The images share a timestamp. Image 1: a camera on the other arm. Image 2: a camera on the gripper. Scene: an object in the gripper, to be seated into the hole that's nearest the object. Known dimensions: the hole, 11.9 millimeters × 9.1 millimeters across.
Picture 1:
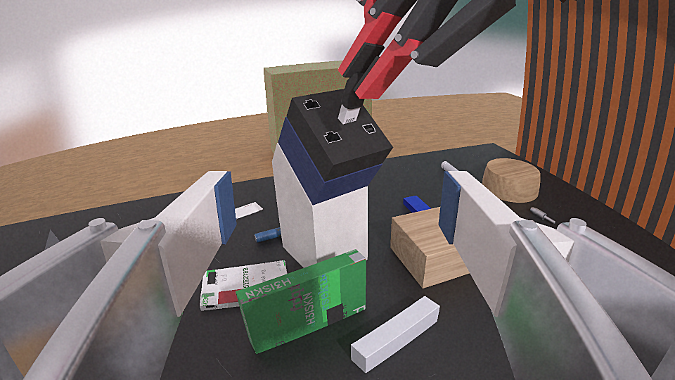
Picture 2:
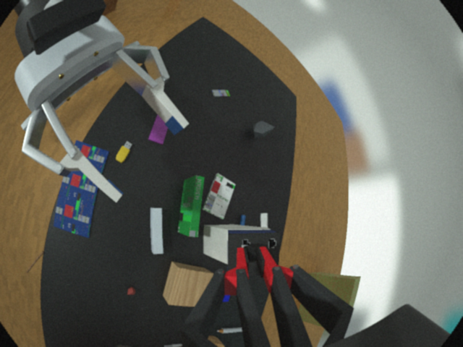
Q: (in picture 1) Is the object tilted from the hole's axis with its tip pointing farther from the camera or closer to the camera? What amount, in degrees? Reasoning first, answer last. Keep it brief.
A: If it were straight, the object would be seen about 48° from end-on
It's seen about 51° from end-on
Its back end leans 51 - 48 = 3° farther from the camera, so its tip points closer to the camera
Answer: 3° closer

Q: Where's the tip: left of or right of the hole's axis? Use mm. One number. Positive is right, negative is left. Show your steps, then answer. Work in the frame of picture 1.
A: Tip at [346, 119], hole at [332, 137]
Gap along the axis ≈ 23.5 mm
Pushed straight in, it lands at [336, 140]
Its miss has a component of 4.7 px right
Scale that way ≈ 1.31 px/mm
Offset = 4.7 / 1.31 = 3.6 mm
Answer: 3.6

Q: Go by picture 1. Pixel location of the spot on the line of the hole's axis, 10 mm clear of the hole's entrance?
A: [336, 129]

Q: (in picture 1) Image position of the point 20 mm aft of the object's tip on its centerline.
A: [353, 98]

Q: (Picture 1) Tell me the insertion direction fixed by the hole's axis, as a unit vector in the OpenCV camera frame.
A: [-0.30, 0.52, 0.80]

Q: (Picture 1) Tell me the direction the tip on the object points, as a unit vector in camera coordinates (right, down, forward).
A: [-0.20, 0.61, 0.77]

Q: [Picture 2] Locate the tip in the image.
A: [244, 249]

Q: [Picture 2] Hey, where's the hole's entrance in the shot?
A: [245, 244]

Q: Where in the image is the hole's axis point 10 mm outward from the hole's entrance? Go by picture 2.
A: [245, 245]

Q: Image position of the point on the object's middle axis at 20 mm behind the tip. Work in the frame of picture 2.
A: [248, 252]

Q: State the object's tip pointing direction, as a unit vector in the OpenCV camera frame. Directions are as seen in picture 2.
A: [-0.13, 0.25, 0.96]

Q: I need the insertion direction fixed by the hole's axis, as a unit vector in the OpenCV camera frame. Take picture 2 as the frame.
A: [0.00, 0.22, 0.98]

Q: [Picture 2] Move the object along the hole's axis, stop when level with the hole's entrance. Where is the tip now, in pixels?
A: [242, 245]
